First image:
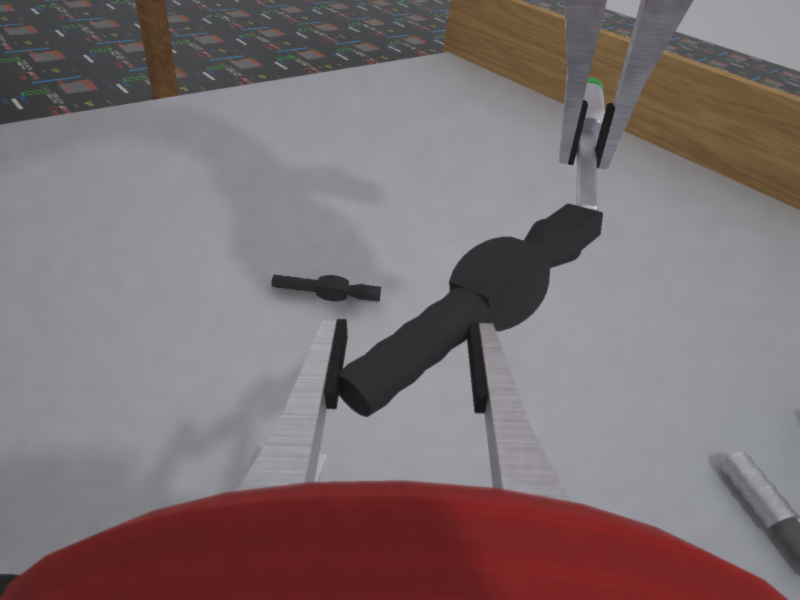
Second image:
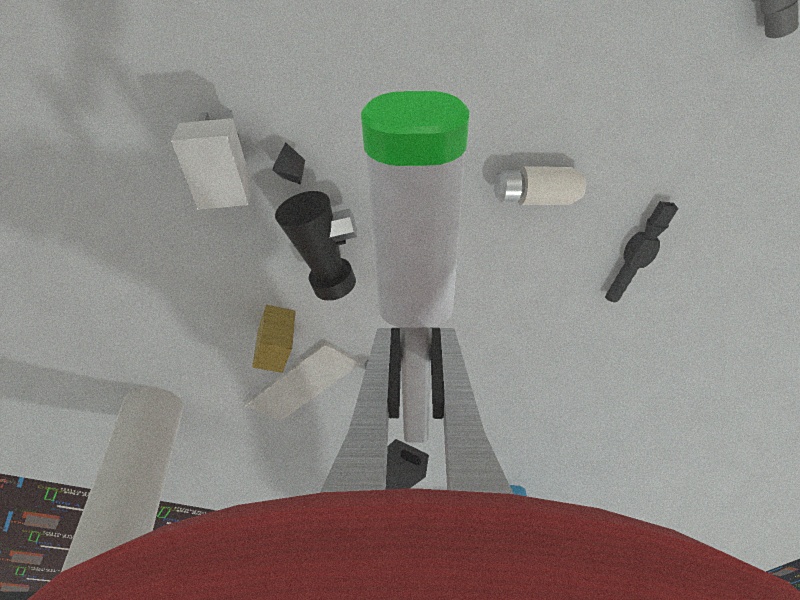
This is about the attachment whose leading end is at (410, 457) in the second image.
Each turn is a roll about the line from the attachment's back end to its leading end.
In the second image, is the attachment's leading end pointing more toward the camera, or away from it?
toward

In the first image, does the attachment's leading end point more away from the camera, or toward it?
away

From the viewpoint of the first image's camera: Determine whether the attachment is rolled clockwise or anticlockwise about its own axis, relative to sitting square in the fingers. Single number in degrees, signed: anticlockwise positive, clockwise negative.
9
